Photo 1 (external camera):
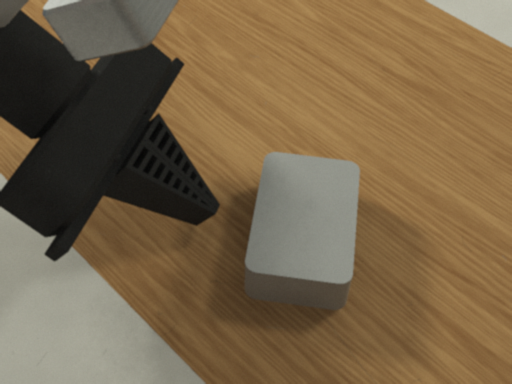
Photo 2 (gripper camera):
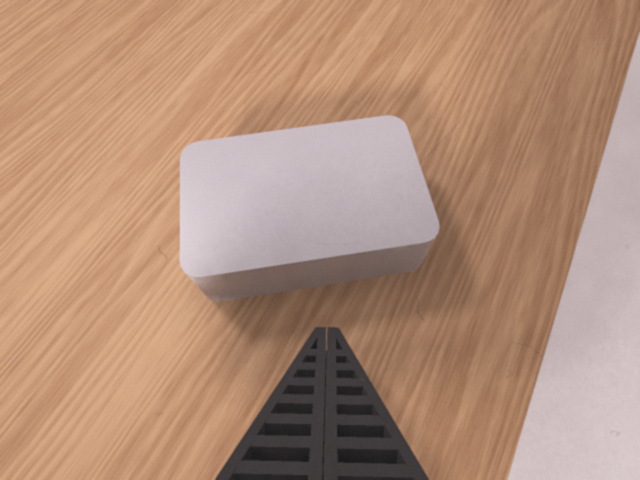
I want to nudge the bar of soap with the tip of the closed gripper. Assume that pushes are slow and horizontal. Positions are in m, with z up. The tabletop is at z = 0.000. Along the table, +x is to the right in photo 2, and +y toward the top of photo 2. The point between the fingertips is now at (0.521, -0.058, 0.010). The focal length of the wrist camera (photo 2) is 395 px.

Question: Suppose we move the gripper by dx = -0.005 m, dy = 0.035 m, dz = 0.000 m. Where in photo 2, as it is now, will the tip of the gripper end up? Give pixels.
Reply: (310, 242)

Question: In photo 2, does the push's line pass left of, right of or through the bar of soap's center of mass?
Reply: Through it

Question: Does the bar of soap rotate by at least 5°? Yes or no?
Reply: No

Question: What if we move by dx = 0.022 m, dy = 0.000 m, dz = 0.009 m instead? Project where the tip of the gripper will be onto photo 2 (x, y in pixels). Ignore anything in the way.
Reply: (410, 344)

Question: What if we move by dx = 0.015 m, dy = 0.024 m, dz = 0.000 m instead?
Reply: (372, 273)
